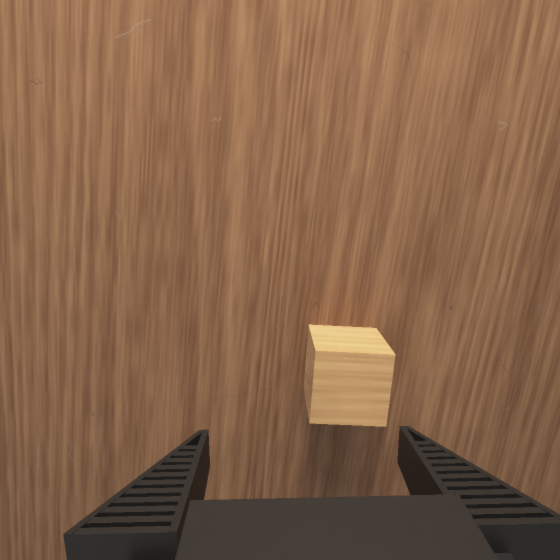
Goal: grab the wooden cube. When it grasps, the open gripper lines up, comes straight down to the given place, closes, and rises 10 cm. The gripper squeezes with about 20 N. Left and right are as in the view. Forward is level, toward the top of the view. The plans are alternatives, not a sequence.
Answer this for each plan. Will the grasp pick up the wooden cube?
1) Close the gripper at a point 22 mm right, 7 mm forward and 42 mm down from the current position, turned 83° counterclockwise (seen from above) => Yes
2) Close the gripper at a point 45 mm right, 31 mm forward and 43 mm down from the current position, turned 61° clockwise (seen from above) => No
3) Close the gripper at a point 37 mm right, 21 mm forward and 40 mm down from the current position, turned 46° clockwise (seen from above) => No
